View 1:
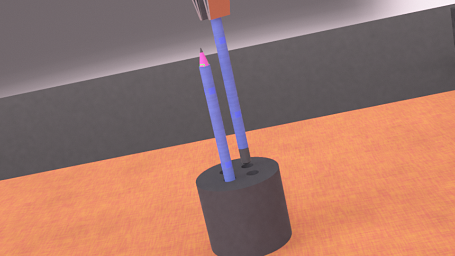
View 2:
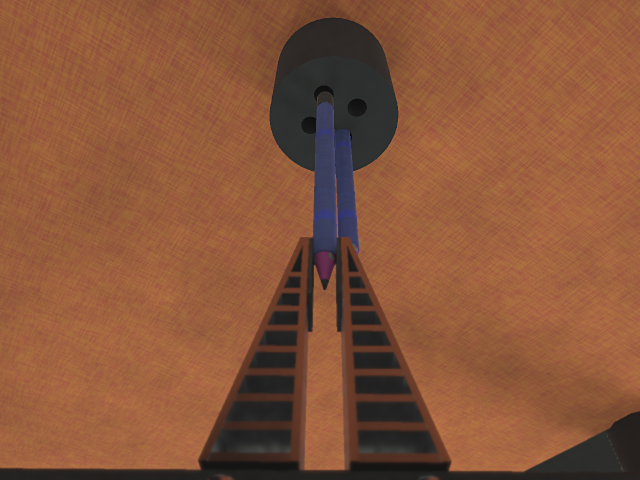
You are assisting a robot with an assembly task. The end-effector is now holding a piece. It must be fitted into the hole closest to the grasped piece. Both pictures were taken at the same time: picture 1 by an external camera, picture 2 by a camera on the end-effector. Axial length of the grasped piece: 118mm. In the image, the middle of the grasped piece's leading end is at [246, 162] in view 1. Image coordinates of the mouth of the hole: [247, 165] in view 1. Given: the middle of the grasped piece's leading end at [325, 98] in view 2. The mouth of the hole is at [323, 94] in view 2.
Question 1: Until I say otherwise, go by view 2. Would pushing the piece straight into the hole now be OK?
Yes. It's lined up and straight, so slide it straight in.
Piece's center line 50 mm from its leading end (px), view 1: [232, 96]
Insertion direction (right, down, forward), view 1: [0.21, 0.94, 0.28]
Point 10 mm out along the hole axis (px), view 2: [324, 104]
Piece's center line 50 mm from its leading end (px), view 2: [325, 156]
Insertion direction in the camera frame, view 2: [0.00, -0.65, 0.76]
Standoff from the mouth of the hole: 2.7 mm
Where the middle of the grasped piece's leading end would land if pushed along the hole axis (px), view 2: [325, 95]
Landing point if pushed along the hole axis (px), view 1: [247, 166]
